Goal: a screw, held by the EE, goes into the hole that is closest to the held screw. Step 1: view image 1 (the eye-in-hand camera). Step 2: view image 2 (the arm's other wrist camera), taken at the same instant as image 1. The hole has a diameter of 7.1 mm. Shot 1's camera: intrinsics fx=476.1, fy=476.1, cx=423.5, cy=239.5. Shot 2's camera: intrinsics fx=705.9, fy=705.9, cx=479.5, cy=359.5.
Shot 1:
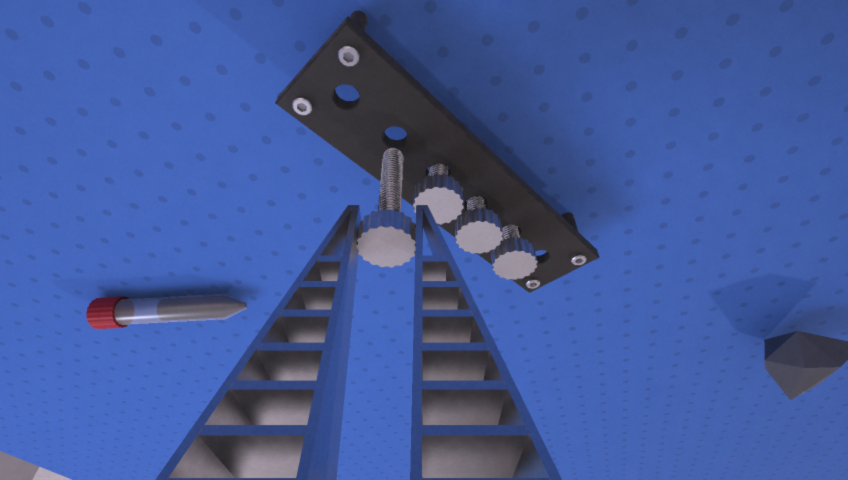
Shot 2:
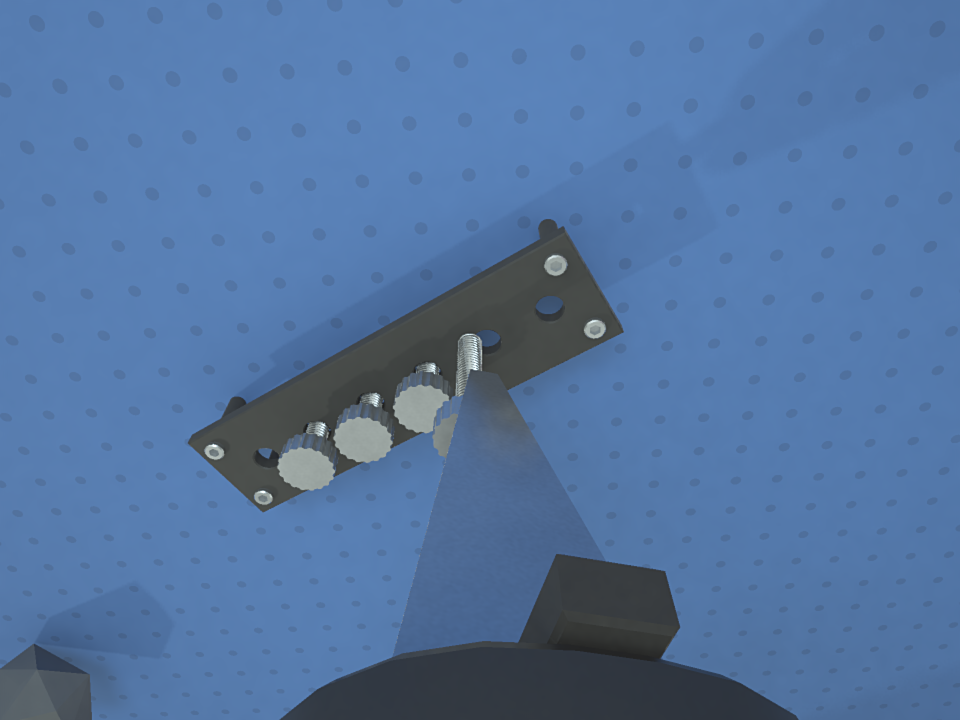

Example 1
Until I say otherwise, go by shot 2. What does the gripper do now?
Shift the screw 4.2 mm right and 1.6 mm away from the camera. Then guide it straight in.
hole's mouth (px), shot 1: (395,137)
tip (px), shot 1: (393,156)
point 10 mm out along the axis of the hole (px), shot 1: (393,159)
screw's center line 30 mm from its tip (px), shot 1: (387,229)
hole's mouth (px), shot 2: (487,342)
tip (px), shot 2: (470,343)
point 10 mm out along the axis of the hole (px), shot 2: (487,365)
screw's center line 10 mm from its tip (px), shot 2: (469,366)
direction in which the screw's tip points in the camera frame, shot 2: [0.00, -0.56, 0.83]
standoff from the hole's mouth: 2.7 mm
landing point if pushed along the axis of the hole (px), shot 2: (470,337)
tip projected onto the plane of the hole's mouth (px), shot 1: (393,150)
